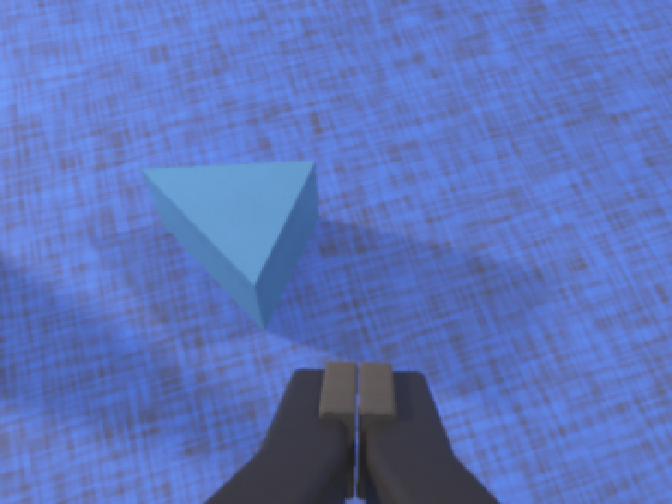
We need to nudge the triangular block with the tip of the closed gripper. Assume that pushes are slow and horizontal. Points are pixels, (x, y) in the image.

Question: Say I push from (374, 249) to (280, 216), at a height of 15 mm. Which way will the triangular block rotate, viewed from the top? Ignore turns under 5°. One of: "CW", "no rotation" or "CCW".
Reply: CCW
